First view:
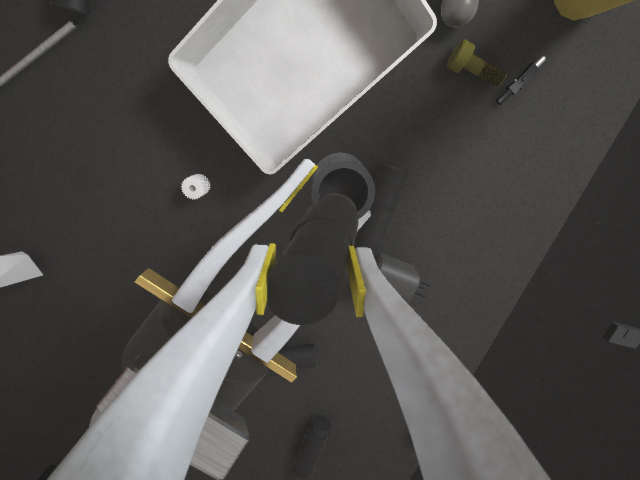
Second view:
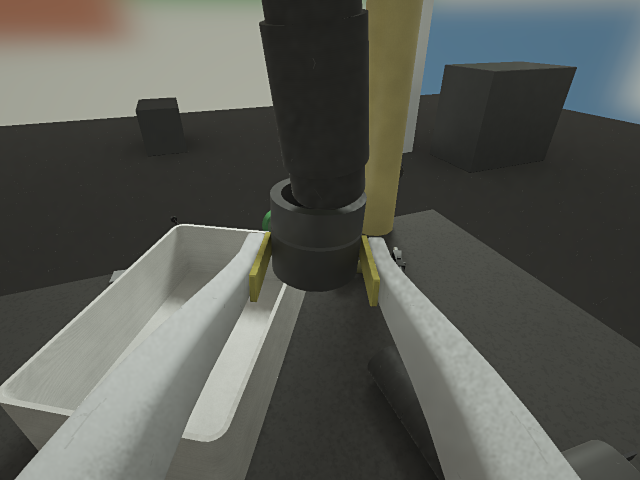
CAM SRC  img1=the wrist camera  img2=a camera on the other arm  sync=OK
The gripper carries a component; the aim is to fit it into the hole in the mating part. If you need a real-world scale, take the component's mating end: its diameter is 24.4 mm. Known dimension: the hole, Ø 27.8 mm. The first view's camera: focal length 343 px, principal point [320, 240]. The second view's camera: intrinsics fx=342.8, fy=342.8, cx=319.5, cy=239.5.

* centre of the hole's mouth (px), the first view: [343, 193]
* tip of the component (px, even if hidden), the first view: [335, 214]
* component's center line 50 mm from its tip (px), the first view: [320, 248]
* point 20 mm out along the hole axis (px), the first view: [346, 202]
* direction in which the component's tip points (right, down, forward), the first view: [0.17, -0.36, 0.92]
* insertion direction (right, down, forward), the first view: [-0.01, -0.37, 0.93]
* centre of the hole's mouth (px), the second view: [318, 193]
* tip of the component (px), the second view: [328, 190]
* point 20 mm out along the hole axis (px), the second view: [321, 139]
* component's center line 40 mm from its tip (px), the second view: [316, 58]
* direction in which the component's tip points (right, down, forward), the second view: [0.09, 0.78, 0.62]
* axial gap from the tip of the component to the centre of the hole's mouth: 6.0 mm
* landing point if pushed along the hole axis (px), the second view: [327, 206]
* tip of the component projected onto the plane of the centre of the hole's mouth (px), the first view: [335, 210]
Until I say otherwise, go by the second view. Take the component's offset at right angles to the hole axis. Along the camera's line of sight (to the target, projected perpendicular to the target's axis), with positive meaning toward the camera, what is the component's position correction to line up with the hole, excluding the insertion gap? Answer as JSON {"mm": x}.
{"mm": -10.7}
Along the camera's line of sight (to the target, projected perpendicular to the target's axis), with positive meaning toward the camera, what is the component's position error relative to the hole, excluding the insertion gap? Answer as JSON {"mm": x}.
{"mm": 10.7}
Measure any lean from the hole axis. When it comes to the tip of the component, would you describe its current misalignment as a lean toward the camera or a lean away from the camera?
Away
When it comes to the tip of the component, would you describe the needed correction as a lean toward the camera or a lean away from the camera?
Toward
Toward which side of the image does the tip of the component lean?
Right
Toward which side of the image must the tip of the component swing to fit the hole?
Left
